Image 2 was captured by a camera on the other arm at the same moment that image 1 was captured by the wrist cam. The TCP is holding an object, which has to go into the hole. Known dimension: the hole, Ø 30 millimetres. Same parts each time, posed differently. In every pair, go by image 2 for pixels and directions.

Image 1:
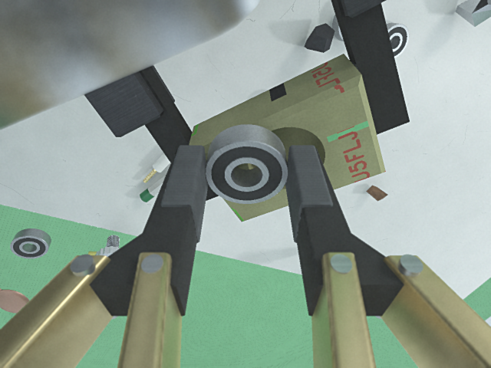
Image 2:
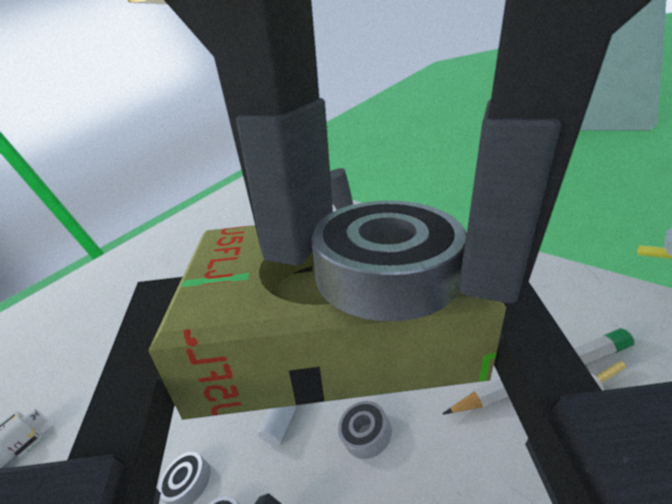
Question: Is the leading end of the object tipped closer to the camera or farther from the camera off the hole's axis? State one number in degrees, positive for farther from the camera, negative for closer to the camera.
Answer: -0.3
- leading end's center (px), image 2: (386, 273)
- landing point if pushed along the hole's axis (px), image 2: (386, 279)
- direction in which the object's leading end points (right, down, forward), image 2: [0.06, 0.85, 0.52]
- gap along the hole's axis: 1.6 mm

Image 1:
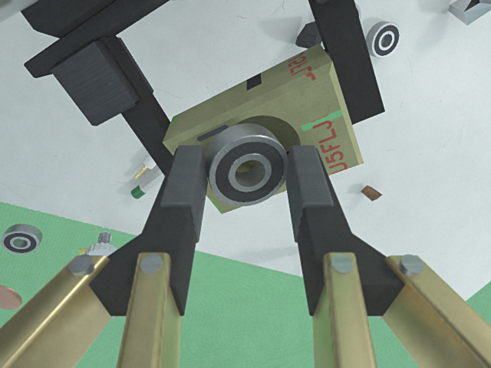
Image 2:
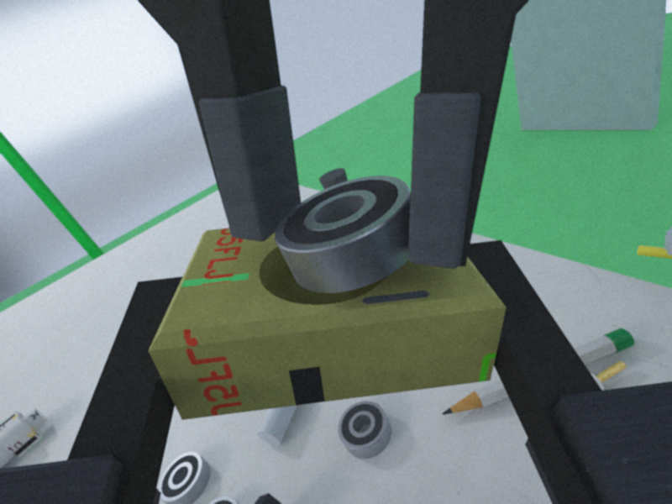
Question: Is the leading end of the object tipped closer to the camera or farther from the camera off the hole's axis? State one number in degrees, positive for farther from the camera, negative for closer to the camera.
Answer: -0.6
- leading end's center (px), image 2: (354, 248)
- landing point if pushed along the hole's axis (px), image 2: (355, 263)
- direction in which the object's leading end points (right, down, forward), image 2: [0.35, 0.80, 0.49]
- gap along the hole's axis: 4.1 mm

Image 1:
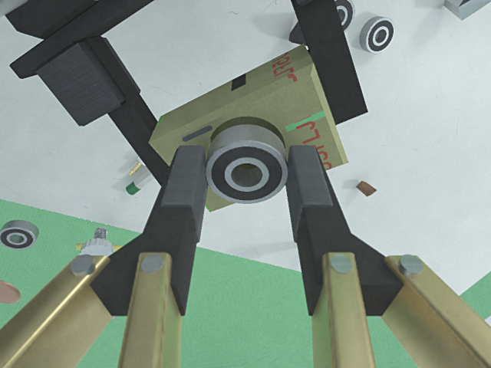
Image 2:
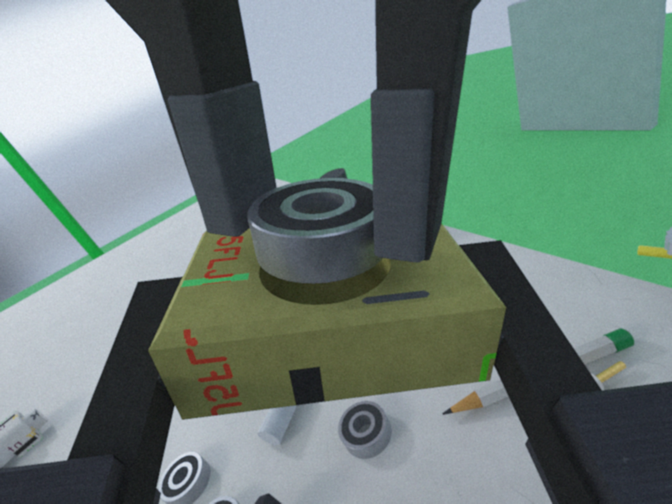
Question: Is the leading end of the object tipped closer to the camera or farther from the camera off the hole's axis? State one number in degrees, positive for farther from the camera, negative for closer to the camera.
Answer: 0.0
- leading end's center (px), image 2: (322, 244)
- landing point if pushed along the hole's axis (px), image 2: (324, 262)
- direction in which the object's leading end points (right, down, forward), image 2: [0.08, 0.85, 0.52]
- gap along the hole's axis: 4.9 mm

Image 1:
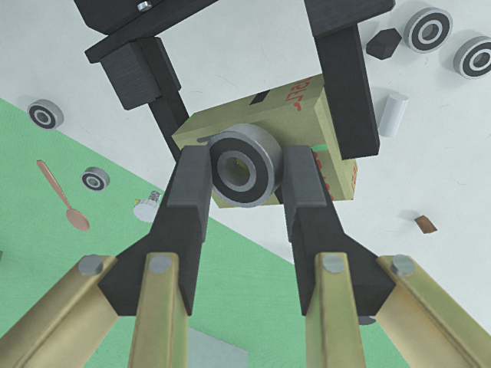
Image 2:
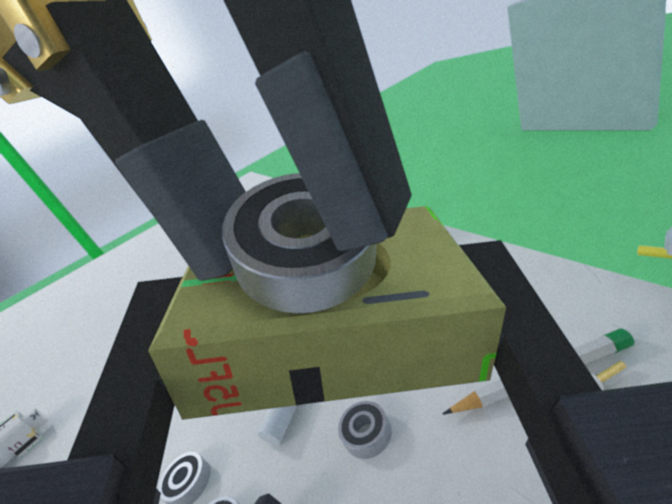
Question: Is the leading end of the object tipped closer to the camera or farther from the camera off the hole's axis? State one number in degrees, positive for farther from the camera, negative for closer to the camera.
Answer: 16.2
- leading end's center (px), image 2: (305, 253)
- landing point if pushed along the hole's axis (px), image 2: (308, 277)
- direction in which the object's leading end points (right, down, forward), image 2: [0.04, 0.67, 0.74]
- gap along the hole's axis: 6.1 mm

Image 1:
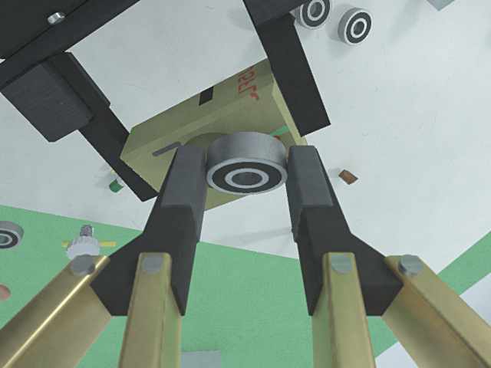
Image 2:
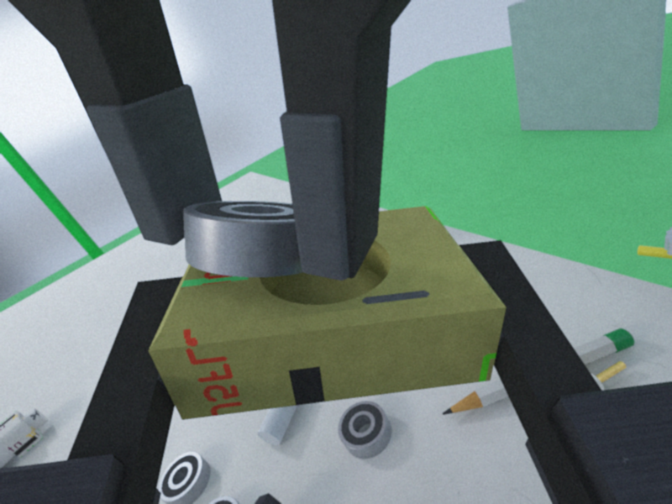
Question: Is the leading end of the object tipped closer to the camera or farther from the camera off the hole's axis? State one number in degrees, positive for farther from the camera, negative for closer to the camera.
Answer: -15.2
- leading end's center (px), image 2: (258, 255)
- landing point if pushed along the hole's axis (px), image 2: (262, 273)
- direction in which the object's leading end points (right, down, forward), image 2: [-0.06, 0.96, 0.26]
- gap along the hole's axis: 4.8 mm

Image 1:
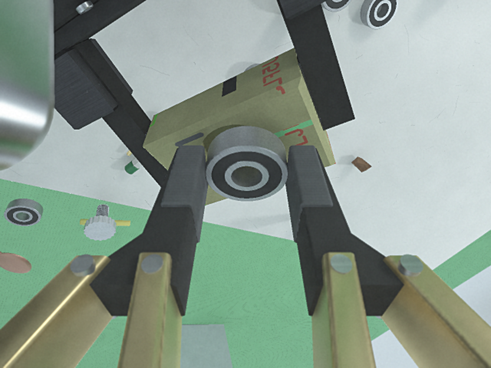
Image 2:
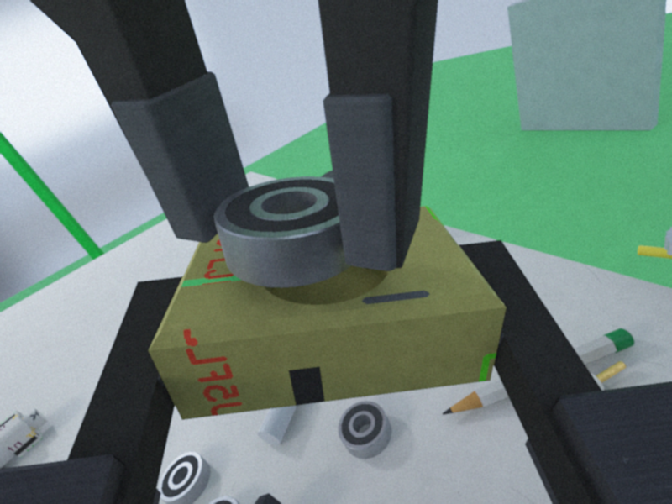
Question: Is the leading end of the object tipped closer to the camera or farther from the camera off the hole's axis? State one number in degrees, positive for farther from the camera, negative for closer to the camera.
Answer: 0.0
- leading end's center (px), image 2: (295, 245)
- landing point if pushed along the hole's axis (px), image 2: (300, 272)
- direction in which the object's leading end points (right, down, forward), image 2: [0.08, 0.85, 0.52]
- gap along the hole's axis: 6.9 mm
